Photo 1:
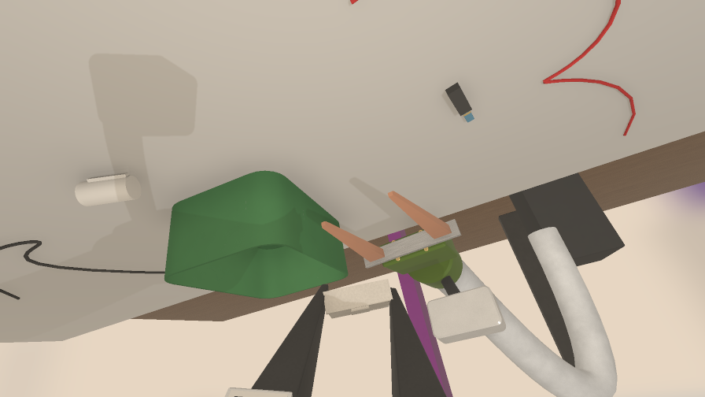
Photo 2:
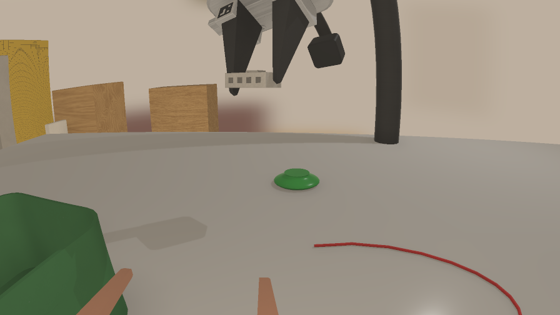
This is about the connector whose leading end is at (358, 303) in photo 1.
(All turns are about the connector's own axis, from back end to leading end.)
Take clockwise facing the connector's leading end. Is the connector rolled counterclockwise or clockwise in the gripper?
clockwise
